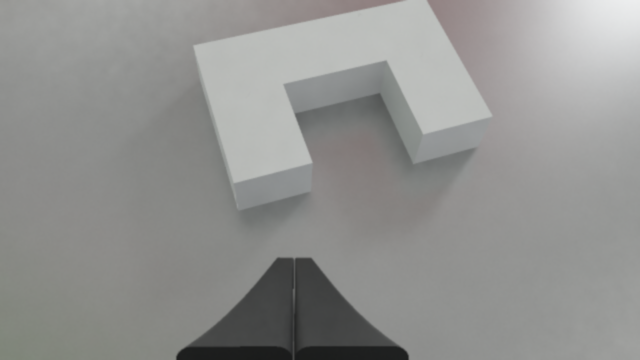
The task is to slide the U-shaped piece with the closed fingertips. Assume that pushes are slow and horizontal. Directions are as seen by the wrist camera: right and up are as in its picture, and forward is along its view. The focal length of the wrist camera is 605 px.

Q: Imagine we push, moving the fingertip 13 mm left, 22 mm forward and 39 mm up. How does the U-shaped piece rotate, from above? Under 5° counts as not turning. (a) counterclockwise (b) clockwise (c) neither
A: b

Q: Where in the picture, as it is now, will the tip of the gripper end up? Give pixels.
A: (256, 141)

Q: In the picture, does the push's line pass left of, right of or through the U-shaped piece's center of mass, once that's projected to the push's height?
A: Left of it

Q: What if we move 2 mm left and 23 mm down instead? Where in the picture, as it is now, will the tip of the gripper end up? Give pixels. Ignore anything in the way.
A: (287, 354)
